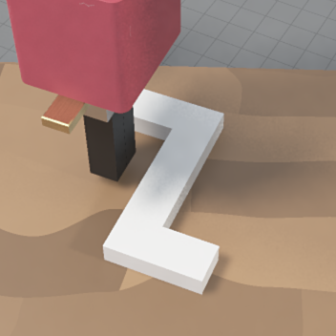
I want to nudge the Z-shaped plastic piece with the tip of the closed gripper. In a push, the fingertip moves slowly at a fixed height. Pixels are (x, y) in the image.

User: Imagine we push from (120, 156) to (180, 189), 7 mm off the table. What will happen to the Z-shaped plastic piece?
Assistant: It slides along with almost no turn.
